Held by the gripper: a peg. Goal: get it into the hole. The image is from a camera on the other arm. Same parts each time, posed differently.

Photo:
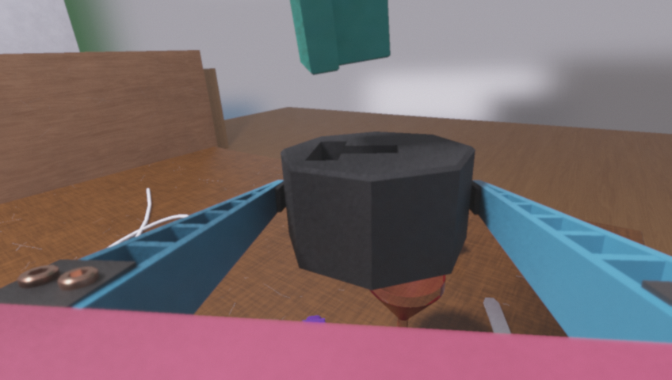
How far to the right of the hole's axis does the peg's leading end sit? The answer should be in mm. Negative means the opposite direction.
-3
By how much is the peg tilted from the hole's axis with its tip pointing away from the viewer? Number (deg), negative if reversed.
10
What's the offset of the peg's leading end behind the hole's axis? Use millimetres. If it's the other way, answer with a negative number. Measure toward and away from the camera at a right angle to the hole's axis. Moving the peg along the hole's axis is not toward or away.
6
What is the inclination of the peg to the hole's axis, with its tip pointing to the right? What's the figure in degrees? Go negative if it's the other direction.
5
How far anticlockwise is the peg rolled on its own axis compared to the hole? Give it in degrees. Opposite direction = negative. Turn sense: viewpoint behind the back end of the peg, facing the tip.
19
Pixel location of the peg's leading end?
[346, 62]
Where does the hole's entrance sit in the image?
[355, 149]

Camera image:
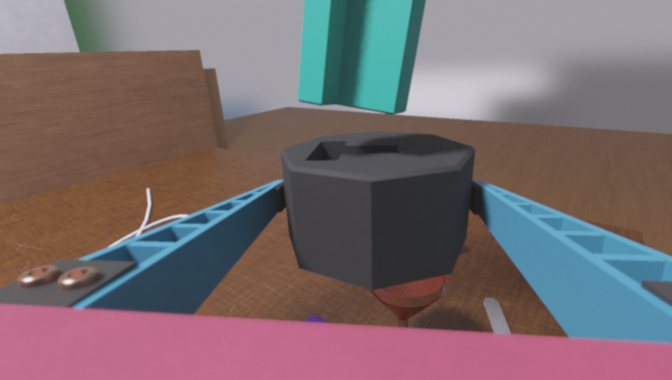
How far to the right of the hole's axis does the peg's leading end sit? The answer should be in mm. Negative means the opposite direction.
2
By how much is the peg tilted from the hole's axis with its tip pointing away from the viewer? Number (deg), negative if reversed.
0
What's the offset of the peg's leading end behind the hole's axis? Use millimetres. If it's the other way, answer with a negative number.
-7
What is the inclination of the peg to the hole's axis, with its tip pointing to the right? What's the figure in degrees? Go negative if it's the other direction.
-9
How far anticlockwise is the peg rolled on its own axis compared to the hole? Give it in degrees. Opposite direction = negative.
-24
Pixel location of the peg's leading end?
[358, 106]
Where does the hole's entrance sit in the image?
[355, 149]
